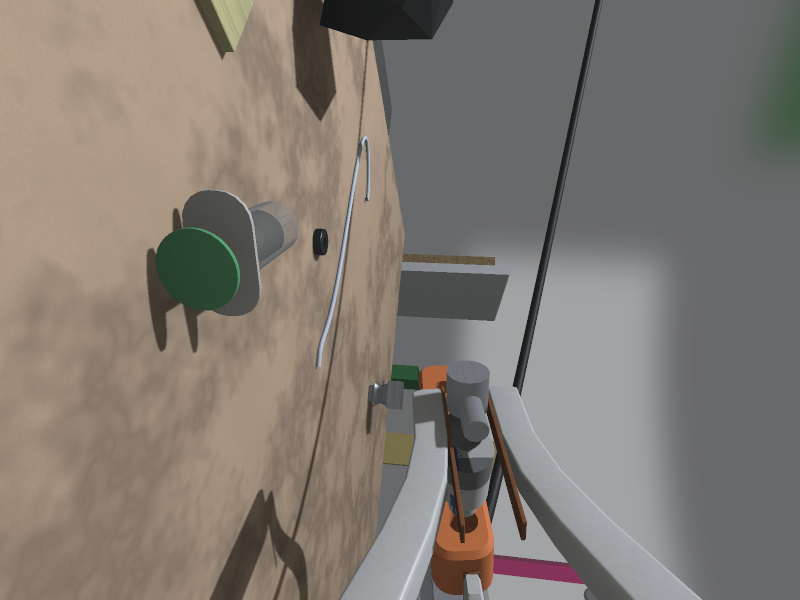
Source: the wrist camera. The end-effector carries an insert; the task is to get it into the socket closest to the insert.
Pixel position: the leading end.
(462, 506)
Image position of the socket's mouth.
(463, 520)
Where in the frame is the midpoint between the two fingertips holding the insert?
(463, 392)
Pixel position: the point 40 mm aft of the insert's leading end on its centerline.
(467, 379)
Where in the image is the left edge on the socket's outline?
(448, 519)
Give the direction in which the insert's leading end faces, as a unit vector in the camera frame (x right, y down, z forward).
[0.02, 0.92, 0.39]
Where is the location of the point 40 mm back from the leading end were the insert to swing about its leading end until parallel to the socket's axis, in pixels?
(461, 383)
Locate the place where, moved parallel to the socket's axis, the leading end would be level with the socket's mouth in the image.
(462, 530)
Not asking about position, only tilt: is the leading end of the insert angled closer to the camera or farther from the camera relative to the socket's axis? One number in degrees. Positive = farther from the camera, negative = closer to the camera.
-3
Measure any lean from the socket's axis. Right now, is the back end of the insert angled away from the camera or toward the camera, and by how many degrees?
Away from the camera, 3 degrees
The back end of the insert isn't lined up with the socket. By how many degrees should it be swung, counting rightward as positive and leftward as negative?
-2°
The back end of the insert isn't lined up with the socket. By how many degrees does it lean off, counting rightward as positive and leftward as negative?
+2°
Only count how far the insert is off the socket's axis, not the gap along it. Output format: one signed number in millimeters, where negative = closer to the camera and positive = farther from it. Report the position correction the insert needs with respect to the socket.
3.1
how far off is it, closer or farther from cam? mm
closer, 3.1 mm
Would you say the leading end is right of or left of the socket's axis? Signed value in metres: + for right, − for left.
-0.0002
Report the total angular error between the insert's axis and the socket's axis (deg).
3 degrees
